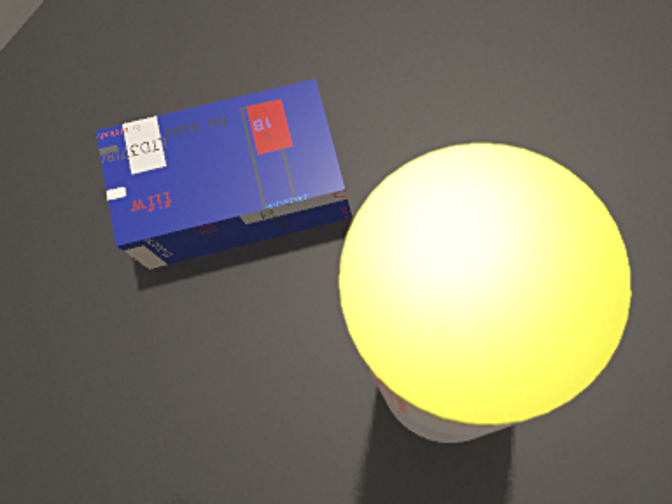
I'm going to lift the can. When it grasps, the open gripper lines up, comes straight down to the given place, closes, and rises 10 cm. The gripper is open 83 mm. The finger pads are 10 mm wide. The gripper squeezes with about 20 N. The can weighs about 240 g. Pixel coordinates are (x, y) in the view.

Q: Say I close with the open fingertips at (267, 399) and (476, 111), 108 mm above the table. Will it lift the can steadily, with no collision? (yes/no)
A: no
